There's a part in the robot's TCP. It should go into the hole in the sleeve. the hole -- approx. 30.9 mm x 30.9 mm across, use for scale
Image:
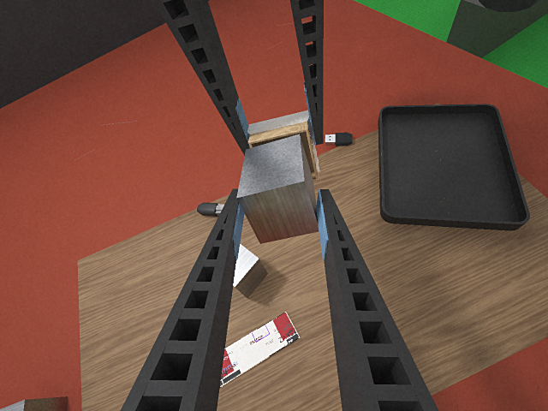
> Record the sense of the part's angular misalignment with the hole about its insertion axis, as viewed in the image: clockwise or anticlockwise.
anticlockwise

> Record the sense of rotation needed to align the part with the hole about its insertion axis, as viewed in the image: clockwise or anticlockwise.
clockwise

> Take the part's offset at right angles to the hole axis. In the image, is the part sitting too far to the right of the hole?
No

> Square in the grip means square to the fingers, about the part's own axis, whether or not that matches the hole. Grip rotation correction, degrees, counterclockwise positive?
-17°

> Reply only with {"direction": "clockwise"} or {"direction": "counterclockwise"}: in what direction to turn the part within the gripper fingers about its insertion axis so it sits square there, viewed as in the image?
{"direction": "clockwise"}

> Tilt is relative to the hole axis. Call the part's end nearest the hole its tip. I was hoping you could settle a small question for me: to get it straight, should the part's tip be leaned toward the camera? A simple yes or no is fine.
No
